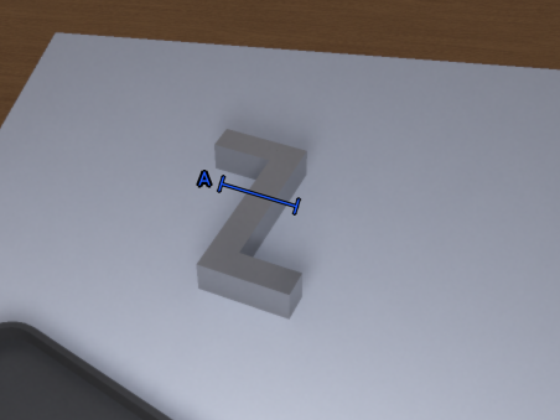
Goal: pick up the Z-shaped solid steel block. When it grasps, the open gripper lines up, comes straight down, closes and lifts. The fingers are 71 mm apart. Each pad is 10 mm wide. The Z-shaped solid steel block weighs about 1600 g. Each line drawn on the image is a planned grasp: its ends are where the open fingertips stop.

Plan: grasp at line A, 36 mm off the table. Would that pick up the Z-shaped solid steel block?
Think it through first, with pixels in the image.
Open fingertips: (221, 183) and (296, 206)
Way in: clear.
Between the pads: nothing. They close 7 mm short of it.
Answer: No.
